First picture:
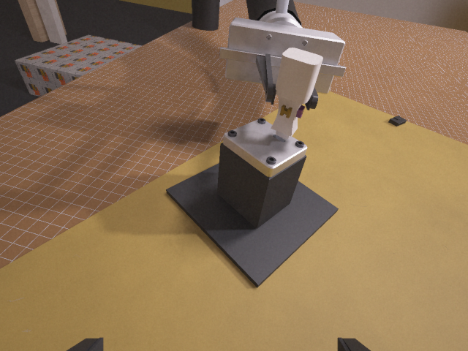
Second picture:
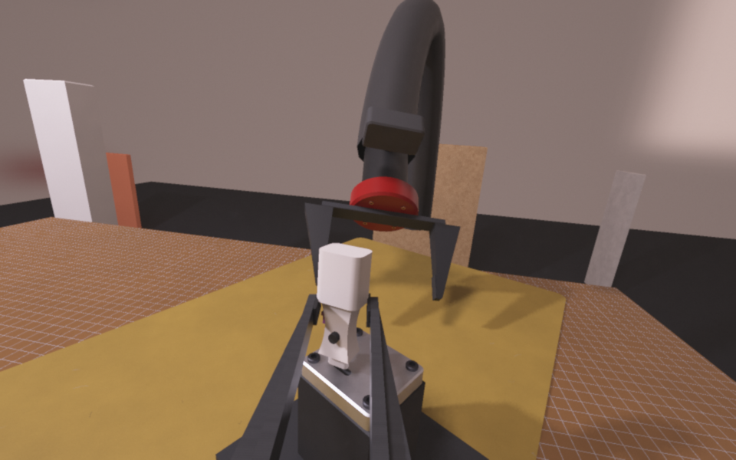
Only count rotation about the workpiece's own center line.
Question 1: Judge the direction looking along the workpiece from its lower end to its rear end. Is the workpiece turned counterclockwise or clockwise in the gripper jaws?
counterclockwise
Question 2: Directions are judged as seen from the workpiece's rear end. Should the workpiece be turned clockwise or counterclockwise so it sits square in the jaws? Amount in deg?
counterclockwise, 25°
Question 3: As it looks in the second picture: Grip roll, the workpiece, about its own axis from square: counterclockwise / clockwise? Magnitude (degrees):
clockwise, 25°
